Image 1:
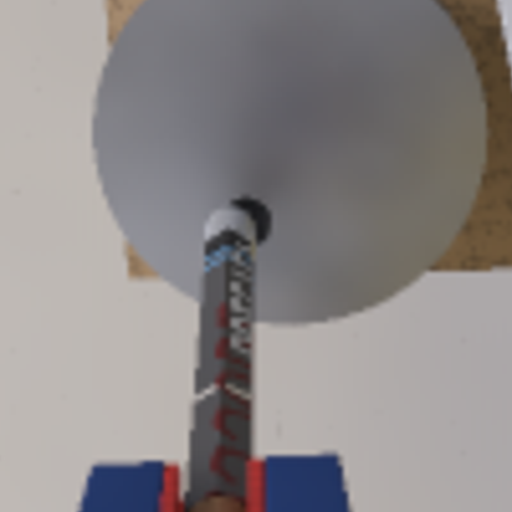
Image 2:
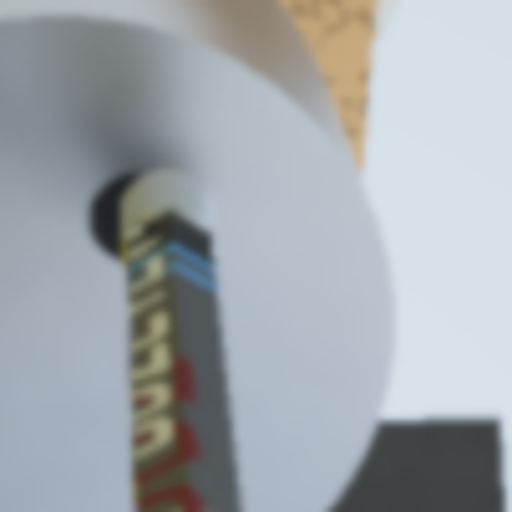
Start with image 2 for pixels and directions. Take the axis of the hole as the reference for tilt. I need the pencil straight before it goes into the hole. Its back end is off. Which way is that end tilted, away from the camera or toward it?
Toward the camera.
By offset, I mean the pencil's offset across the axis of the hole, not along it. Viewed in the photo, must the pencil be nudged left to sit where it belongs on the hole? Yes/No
Yes
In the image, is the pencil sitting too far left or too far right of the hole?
Right
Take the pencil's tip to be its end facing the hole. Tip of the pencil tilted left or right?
Right
